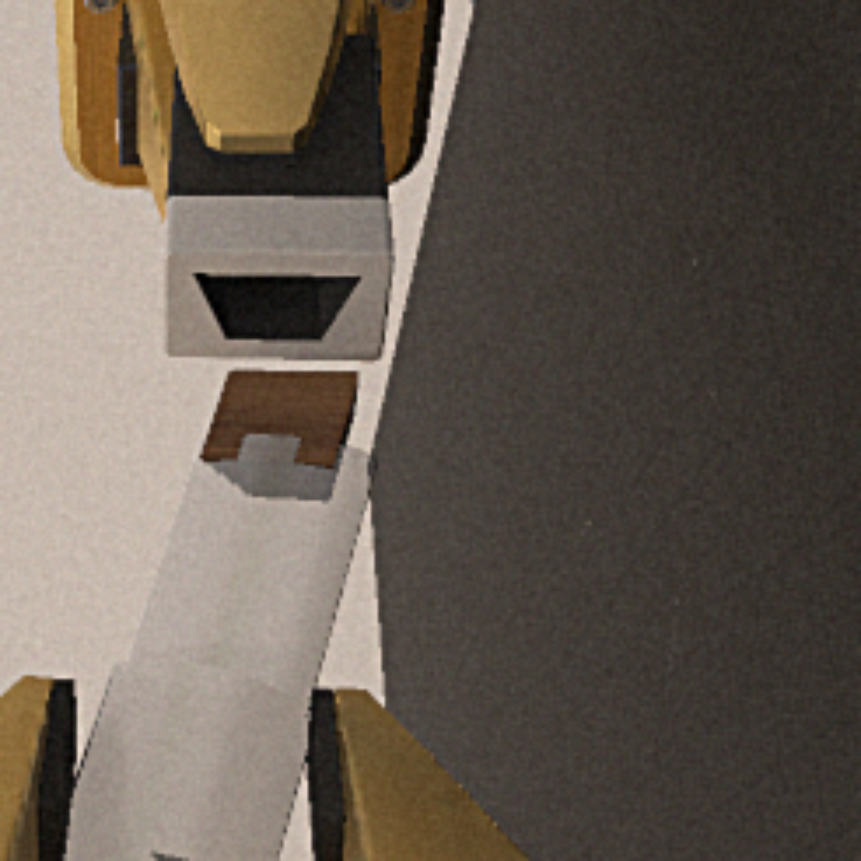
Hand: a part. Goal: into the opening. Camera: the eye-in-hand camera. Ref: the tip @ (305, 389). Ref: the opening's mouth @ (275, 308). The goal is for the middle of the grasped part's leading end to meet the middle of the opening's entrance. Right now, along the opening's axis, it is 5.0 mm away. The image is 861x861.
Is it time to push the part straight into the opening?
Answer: No. Tilt the part's back end 16 deg to the right and 15 deg nearer to the camera, pivoting on its tip. Turn it 21 deg clockwise, as seen from its back end. Shift the part 3 mm to the left and 7 mm nearer to the camera. Then push it straight in.
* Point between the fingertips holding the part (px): (191, 721)
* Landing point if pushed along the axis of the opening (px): (304, 356)
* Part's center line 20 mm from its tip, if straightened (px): (309, 535)
